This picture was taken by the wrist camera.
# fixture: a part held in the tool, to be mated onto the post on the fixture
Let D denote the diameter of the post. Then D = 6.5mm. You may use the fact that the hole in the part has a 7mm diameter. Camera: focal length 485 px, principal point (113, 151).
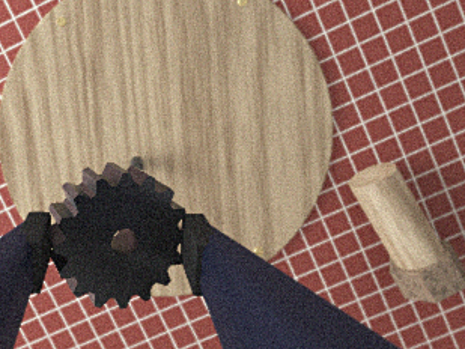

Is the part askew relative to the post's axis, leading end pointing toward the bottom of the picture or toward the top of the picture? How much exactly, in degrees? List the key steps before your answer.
Leading end at (108, 225)
10 mm back along its center line: (120, 238)
If it were straight, that would be at (106, 237)
The difference has a component of 1.3 px toward the bottom of the picture
At about 3.84 px/mm, that's 1.3 / 3.84 = 0.3 mm
Its back end leans asin(0.3 / 10) = 2° that way, so its leading end points toward the top of the picture
Answer: 2° up
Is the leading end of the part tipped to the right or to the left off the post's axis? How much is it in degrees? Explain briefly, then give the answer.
Leading end at (108, 225)
10 mm back along its center line: (120, 238)
If it were straight, that would be at (106, 237)
The difference has a component of 14.4 px to the right
At about 3.98 px/mm, that's 14.4 / 3.98 = 3.6 mm
Its back end leans asin(3.6 / 10) = 21° that way, so its leading end points to the left
Answer: 21° left
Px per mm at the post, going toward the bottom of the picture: 2.2
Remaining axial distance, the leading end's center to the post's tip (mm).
Hard to tell when looking along the axis: probably 80 to 103 mm. A side view would settle it.
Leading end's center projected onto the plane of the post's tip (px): (120, 168)
